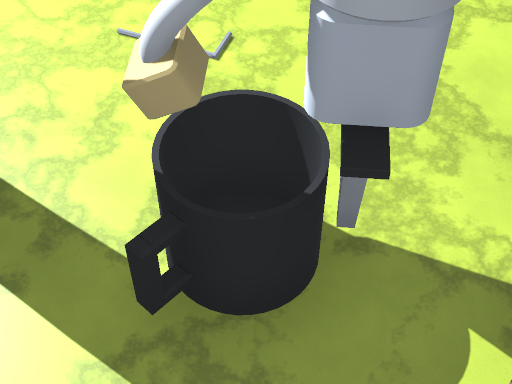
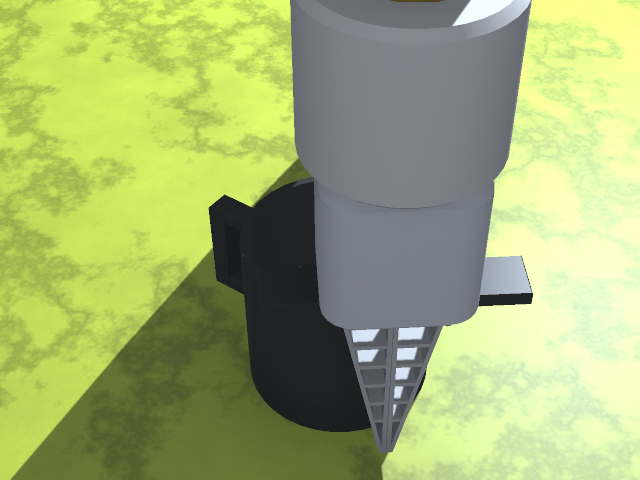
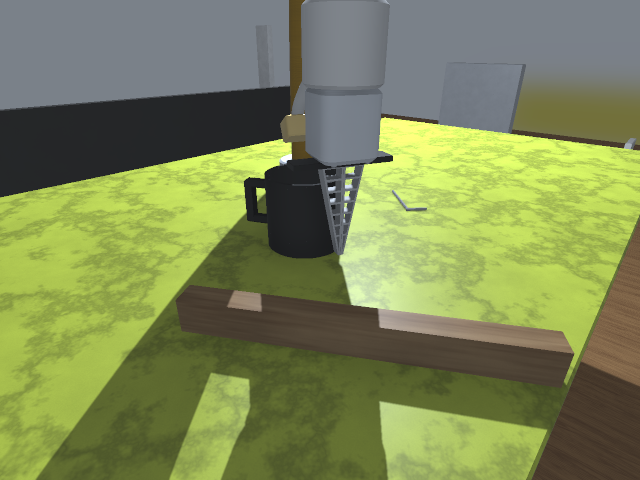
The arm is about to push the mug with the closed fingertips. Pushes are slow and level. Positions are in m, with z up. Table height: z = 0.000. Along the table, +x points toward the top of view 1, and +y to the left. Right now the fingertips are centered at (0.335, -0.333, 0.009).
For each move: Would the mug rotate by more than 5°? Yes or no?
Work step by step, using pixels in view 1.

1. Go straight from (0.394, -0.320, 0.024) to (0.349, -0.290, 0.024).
Center of mass: (234, 217)
Path: (319, 130) to (271, 187)
The line of the push goes through the center of mass.
That leaves almost no lever to turn it.
Answer: No
